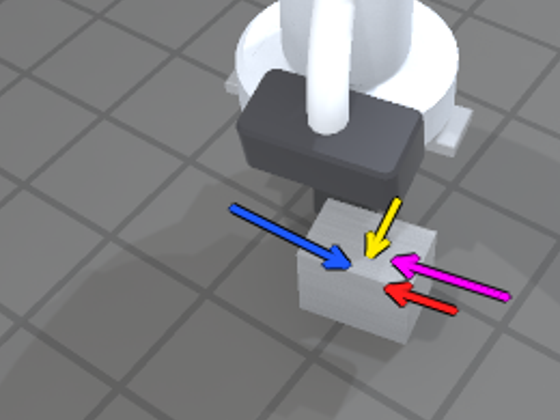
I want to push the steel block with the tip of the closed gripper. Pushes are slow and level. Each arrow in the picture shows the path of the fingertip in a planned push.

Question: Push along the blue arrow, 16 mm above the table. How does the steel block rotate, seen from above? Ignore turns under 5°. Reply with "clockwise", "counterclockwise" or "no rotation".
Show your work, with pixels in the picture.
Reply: The push goes from (233, 208) to (345, 264).
In the picture, it goes mostly right.
The center of mass is at (366, 270).
The push's line passes through the center of mass.
Pushing right, through the center of mass, slides it with almost no turn.
Answer: no rotation
